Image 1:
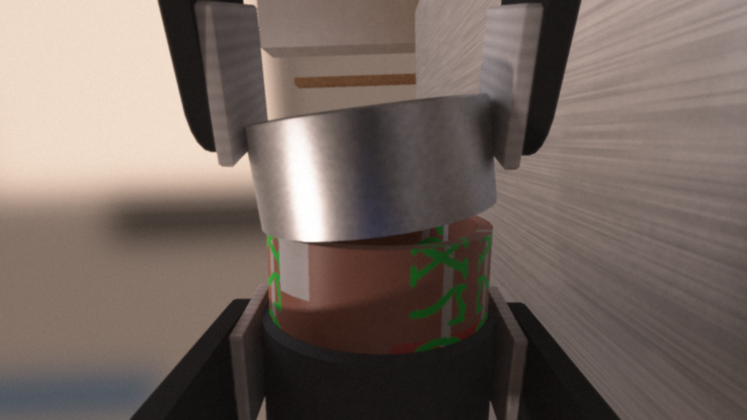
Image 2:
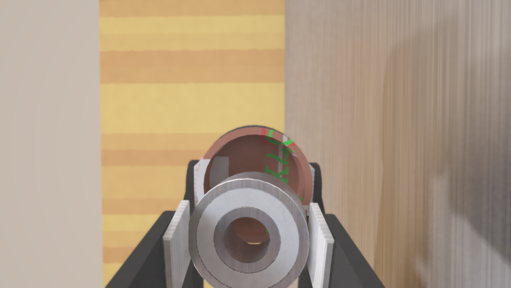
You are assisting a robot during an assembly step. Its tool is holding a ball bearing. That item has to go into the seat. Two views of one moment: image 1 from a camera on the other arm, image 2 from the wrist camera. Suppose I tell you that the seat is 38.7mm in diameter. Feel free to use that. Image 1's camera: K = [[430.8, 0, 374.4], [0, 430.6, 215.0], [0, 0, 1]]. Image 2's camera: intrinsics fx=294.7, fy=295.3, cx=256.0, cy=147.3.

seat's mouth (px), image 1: (379, 220)
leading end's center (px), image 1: (378, 208)
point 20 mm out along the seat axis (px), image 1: (380, 118)
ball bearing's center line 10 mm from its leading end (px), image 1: (370, 148)
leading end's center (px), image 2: (253, 224)
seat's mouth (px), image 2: (254, 185)
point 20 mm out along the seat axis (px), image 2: (255, 196)
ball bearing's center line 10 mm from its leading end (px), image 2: (249, 233)
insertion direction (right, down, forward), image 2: [-0.02, -0.04, 1.00]
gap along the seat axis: 4.9 mm
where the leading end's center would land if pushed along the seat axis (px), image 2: (253, 220)
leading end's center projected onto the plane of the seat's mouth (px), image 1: (378, 236)
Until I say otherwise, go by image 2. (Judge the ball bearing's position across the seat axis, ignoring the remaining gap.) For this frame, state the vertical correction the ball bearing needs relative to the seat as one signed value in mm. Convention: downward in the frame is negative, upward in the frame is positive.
+13.3 mm
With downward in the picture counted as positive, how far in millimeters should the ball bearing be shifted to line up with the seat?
-13.3 mm
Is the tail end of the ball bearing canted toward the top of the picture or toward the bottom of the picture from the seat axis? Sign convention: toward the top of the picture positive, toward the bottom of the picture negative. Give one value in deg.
-1
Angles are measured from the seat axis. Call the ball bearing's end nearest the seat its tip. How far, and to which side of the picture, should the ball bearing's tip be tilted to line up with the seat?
8° to the left
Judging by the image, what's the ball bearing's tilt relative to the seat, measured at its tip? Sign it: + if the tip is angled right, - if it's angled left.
8°
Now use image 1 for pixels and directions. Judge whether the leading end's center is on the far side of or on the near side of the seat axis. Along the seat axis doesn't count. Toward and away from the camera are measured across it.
near side
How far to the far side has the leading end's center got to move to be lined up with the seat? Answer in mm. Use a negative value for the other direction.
13.3
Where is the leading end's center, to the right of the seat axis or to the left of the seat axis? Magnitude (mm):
0.2 mm left
